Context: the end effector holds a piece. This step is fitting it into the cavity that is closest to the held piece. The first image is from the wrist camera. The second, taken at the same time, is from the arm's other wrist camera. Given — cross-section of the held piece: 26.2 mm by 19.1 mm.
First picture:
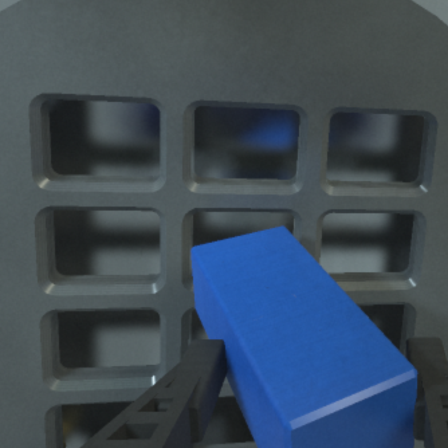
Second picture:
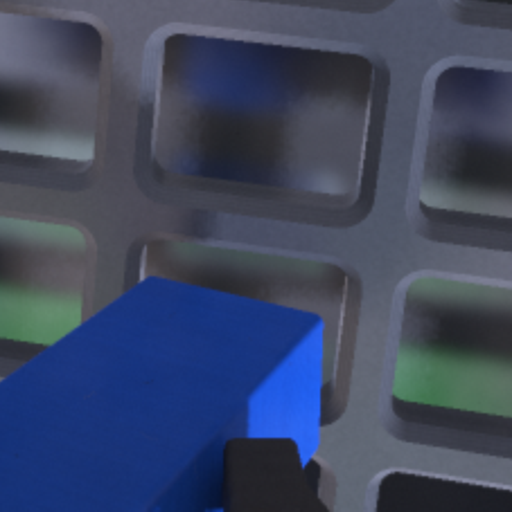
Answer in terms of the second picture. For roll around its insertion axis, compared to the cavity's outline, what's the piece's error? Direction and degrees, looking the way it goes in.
Counterclockwise 5°

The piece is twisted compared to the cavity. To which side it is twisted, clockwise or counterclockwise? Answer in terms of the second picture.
Counterclockwise

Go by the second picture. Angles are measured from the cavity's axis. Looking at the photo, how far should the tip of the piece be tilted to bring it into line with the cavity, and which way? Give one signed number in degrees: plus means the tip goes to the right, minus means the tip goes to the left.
-20°

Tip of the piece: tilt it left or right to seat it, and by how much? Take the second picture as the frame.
Left by 20°

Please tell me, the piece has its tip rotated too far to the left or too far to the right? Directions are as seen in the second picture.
Too far to the right.
